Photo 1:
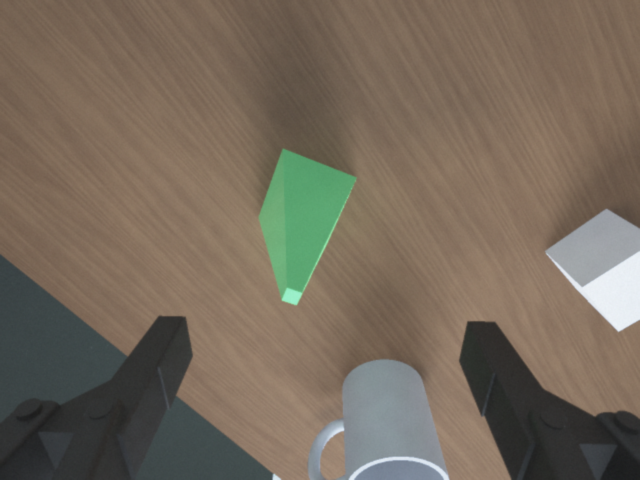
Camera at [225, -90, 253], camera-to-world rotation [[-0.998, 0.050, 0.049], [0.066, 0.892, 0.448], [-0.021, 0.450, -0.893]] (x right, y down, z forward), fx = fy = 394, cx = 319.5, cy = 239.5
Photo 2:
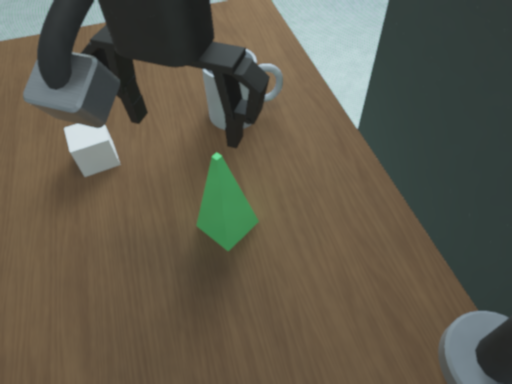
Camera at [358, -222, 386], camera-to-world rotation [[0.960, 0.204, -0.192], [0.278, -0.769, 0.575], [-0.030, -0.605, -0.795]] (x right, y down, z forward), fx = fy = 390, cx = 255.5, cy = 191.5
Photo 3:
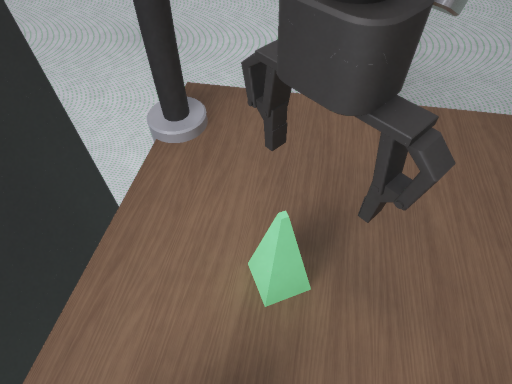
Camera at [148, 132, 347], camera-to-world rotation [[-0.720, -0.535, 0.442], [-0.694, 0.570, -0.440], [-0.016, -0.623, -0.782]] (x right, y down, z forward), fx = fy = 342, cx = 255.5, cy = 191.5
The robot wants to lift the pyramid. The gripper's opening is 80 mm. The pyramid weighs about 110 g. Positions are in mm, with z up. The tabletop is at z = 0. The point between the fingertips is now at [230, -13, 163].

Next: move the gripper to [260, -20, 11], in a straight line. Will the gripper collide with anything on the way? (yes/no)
yes
